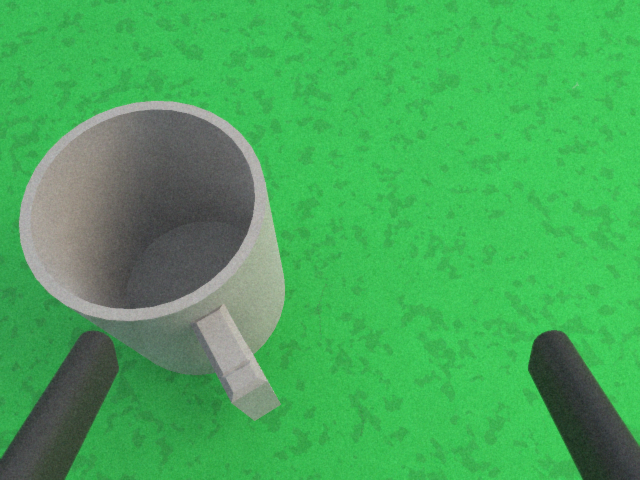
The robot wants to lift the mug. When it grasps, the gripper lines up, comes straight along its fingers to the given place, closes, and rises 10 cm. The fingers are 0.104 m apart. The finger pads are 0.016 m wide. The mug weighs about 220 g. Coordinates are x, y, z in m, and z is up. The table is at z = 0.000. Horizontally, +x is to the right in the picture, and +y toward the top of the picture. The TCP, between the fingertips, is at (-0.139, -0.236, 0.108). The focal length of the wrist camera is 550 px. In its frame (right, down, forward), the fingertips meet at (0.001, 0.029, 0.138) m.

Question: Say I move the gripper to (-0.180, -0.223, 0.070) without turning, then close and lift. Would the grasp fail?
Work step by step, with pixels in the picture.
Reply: Open fingertips: (36, 338) and (355, 338)
Their height above the table: 0.070 m
Way in: clear.
The fingers overlap it by 0.022 m from their tips.
Width at the pads: 0.044 m
Once gripped, the pads press on it head-on.
Weight: about 220 g
Center of mass: (190, 273)
The pads can hold that.
Answer: No.

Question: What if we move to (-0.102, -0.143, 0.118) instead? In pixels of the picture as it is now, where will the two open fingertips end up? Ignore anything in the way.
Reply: (272, 40) and (618, 38)

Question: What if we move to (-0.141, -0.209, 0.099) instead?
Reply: (134, 267) and (498, 266)

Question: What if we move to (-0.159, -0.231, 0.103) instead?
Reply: (48, 342) and (443, 342)

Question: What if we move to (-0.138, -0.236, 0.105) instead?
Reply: (121, 357) and (527, 356)

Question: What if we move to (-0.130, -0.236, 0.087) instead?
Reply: (173, 371) and (535, 371)

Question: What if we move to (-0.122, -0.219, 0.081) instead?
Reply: (209, 318) and (546, 318)

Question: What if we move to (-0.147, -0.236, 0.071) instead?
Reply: (132, 378) and (464, 378)

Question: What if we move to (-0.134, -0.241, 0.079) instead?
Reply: (165, 392) and (515, 391)
